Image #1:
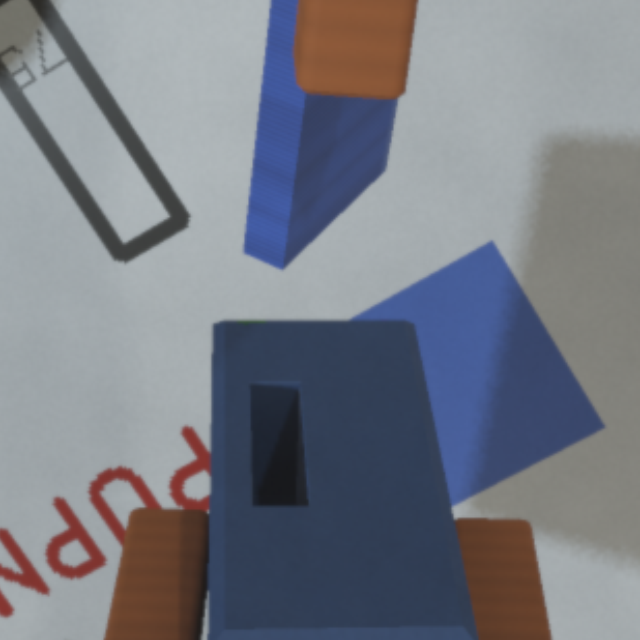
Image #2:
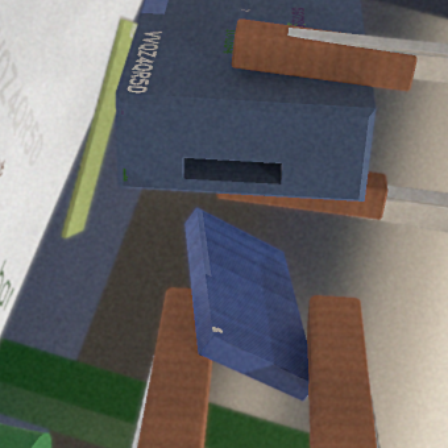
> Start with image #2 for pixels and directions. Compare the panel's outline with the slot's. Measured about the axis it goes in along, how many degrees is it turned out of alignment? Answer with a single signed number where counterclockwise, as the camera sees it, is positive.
-32 degrees

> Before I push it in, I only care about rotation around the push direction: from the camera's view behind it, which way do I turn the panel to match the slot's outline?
Counterclockwise

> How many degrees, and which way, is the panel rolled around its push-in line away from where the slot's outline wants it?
32° clockwise.

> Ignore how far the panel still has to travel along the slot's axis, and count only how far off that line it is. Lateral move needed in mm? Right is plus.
-1.5 mm

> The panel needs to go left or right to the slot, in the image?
Left

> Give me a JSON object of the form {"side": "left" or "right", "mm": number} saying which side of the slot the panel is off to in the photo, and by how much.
{"side": "right", "mm": 1.5}

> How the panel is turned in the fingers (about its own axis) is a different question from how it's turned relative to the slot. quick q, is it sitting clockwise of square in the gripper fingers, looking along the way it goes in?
yes

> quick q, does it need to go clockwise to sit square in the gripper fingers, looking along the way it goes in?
no

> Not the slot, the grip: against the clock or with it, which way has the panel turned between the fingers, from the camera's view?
with

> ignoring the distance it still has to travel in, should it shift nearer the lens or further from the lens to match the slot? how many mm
further from the lens, 3.1 mm

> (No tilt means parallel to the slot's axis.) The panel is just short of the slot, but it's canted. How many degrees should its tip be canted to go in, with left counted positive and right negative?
-8°

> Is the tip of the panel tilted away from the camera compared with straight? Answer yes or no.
yes

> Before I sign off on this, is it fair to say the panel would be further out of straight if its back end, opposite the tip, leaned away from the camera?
No

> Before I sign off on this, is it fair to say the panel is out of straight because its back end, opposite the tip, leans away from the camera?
No
